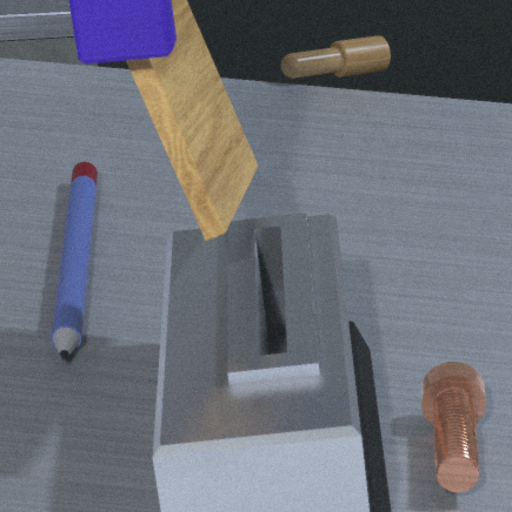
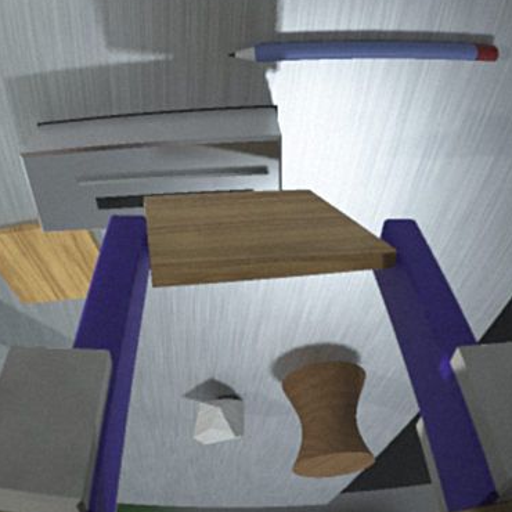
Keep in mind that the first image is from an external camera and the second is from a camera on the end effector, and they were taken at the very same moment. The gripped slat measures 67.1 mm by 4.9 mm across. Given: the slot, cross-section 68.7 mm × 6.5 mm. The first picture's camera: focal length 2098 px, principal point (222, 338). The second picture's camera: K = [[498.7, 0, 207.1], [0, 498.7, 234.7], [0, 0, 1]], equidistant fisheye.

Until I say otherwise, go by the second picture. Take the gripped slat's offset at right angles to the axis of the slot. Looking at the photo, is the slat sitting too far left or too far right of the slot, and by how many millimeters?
Too far right, 23 mm

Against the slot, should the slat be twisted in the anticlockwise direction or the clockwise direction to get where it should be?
anticlockwise

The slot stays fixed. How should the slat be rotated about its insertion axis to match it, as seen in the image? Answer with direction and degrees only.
counterclockwise 4 degrees

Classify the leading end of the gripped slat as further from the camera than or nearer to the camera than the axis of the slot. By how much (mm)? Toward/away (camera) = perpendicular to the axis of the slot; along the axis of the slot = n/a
nearer, 10 mm

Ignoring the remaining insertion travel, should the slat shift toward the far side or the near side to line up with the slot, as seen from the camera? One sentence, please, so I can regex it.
It should shift toward the far side.

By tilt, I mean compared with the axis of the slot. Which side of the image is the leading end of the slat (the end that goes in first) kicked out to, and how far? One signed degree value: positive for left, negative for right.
9°

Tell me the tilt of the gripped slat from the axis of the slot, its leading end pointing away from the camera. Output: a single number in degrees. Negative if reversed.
18

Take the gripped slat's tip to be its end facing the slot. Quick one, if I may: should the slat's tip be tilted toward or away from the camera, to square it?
Toward
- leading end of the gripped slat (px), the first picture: (233, 201)
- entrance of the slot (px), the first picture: (269, 286)
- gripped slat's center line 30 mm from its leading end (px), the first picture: (183, 86)
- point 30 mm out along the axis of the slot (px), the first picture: (254, 167)
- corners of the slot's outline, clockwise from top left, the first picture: (254, 229), (280, 226), (287, 352), (257, 355)
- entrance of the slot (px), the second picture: (173, 199)
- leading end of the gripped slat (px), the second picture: (228, 198)
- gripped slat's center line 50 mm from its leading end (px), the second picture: (259, 238)
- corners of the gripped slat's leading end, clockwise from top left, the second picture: (143, 196), (309, 188), (308, 200), (144, 208)
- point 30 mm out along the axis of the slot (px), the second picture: (167, 241)
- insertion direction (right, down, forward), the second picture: [0.02, -0.59, 0.81]
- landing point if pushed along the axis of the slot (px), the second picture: (228, 182)
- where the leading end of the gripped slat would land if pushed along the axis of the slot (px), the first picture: (240, 248)

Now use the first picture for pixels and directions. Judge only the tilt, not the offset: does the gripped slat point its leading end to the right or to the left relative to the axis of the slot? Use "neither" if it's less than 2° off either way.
right

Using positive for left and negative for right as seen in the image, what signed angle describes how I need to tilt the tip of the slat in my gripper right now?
16°

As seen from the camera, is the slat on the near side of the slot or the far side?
far
